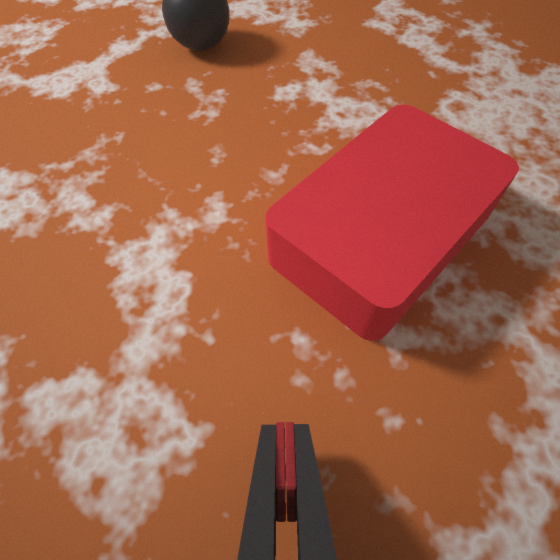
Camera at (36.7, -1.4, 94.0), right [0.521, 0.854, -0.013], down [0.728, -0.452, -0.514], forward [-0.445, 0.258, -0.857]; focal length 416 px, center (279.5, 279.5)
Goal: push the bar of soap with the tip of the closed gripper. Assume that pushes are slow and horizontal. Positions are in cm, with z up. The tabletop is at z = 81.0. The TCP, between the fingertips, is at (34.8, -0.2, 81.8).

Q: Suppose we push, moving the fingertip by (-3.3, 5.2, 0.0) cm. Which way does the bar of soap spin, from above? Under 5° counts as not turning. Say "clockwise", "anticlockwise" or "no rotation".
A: no rotation
